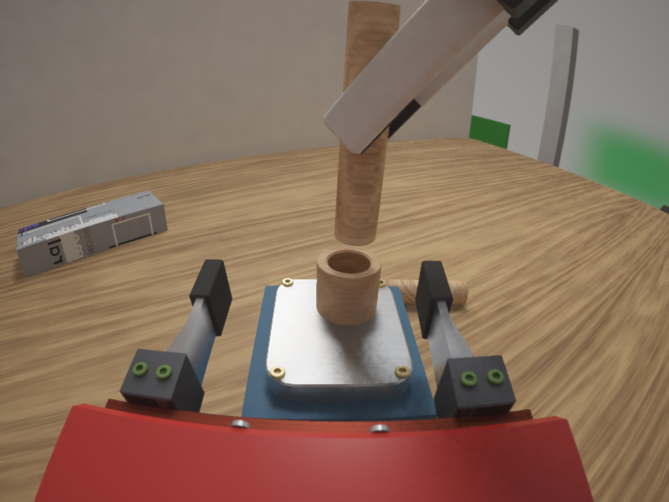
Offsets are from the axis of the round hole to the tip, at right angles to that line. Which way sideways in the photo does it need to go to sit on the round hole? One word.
left
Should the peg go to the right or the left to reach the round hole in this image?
The left
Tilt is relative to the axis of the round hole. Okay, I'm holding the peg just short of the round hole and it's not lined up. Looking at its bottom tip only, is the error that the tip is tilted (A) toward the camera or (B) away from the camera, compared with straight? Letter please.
B
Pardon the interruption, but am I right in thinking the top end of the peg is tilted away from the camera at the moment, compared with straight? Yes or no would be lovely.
No
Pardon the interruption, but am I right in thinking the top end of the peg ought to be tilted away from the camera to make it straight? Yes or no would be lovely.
Yes
